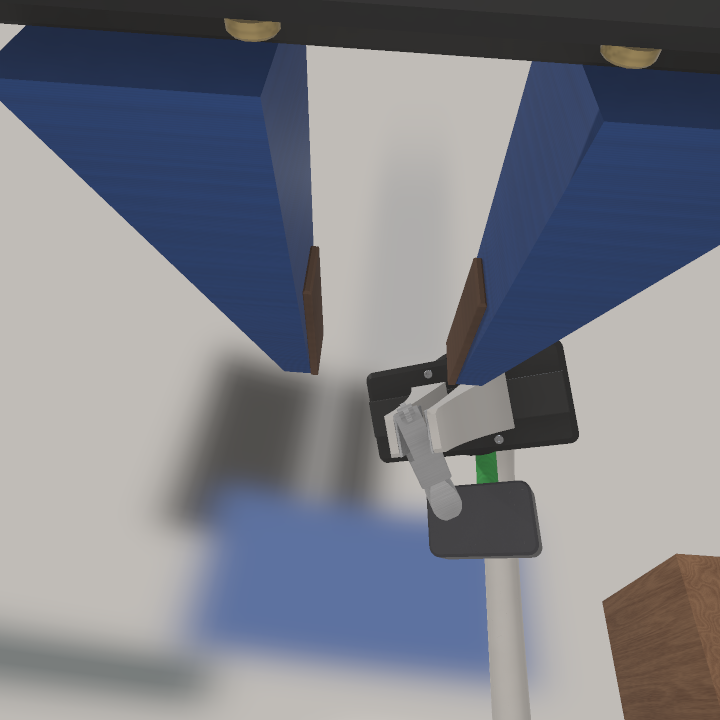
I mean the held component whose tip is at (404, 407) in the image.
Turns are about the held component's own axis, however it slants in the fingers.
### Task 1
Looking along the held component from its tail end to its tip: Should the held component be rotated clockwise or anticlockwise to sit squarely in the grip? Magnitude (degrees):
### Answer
Anticlockwise, 24°
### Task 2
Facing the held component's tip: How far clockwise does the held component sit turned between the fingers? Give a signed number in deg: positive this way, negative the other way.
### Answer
-24
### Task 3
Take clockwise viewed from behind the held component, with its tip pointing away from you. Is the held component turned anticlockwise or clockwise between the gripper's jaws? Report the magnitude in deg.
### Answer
Clockwise, 24°
